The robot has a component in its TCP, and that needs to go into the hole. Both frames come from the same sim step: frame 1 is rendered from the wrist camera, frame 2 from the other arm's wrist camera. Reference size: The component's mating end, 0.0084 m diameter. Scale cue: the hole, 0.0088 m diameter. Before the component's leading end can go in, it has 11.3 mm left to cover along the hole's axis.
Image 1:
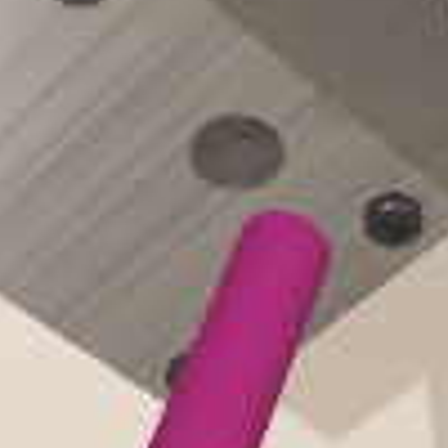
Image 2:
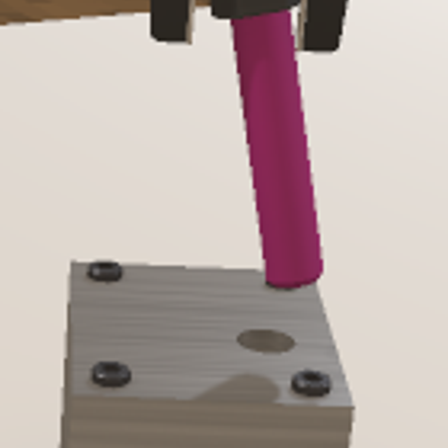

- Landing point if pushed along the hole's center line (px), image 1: (289, 160)
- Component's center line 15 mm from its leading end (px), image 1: (242, 354)
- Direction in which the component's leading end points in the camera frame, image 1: [0.26, -0.72, 0.64]
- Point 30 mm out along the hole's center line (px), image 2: (286, 150)
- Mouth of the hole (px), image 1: (237, 153)
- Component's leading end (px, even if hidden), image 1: (289, 238)
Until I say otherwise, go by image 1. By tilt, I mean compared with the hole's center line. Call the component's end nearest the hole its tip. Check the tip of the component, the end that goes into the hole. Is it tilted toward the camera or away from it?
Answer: Toward the camera
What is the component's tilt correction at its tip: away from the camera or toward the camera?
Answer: The tip needs 3° away from the camera.
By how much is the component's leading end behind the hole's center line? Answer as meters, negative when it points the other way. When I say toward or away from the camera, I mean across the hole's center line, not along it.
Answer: 0.0006
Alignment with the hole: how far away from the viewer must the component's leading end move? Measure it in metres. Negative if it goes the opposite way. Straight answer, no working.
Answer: -0.0006
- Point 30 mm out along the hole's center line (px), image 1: (228, 377)
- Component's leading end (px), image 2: (295, 282)
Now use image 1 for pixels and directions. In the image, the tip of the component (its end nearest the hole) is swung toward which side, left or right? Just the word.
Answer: right
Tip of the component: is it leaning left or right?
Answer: Right.
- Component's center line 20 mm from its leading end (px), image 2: (277, 147)
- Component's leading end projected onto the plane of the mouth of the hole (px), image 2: (287, 353)
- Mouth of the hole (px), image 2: (266, 341)
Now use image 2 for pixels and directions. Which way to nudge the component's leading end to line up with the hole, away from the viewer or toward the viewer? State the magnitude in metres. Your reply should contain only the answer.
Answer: Away, 0.0036 m
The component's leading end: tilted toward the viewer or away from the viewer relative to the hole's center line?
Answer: Toward
